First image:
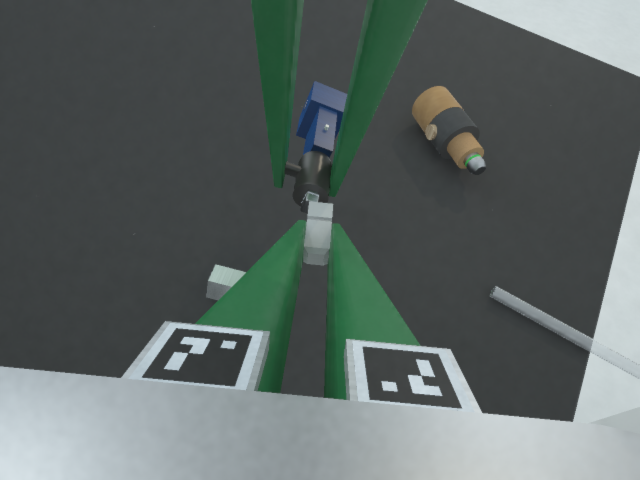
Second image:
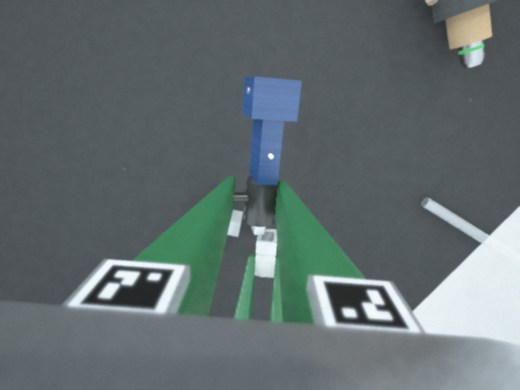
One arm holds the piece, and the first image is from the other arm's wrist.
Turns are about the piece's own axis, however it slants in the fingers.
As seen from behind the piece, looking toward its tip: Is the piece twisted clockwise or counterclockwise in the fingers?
Counterclockwise
